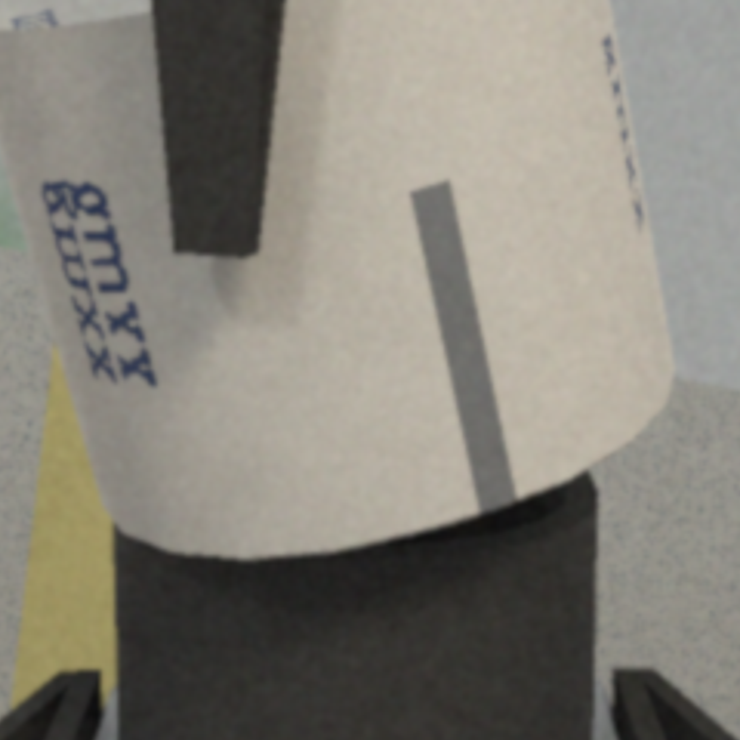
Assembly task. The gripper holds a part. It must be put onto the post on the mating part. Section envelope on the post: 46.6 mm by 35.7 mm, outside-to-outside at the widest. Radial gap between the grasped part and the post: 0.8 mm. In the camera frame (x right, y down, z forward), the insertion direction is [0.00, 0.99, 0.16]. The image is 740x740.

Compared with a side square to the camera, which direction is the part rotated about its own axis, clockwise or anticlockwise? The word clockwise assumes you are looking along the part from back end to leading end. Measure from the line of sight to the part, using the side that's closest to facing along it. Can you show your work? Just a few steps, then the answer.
Across its leading end, its midline runs from (94, 471) to (620, 318)
Square to the camera, that would run from (94, 456) to (631, 329)
So it's rolled about 8° anticlockwise
Final answer: Anticlockwise
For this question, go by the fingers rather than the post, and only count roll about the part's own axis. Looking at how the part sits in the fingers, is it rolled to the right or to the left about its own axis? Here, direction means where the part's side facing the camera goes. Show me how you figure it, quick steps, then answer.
Across its leading end, its midline runs from (94, 471) to (620, 318)
Square in the fingers, that would run from (102, 435) to (638, 348)
So it's rolled about 20° to the right
Final answer: Right
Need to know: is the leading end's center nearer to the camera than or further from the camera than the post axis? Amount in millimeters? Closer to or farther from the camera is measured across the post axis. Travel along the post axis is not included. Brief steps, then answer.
Leading end at (364, 393), post at (356, 466)
Gap along the axis ≈ 7.4 mm
Pushed straight on, it lands at (364, 491)
Its miss has a component of 25.0 px nearer to the camera
Scale that way ≈ 3.45 px/mm
Offset = 25.0 / 3.45 = 7.2 mm
Final answer: 7.2 mm nearer
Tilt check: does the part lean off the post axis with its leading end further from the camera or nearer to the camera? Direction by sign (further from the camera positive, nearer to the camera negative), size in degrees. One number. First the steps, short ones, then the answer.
If it were straight, the part would be seen about 78° from end-on
It's seen about 70° from end-on
Its back end leans 78 - 70 = 8° nearer to the camera, so its leading end points further from the camera
Final answer: 8
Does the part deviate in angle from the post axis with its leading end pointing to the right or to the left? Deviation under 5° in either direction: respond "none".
Right
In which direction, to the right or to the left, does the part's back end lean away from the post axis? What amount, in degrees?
12° left
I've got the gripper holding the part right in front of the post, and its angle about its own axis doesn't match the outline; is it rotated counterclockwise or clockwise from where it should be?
It's rotated 12° counterclockwise from where it should be.
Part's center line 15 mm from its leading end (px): (318, 197)
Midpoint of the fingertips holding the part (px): (316, 216)
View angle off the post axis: 75°
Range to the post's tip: 14.1 cm
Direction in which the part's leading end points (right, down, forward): [0.21, 0.93, 0.31]
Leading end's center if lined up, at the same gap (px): (356, 372)
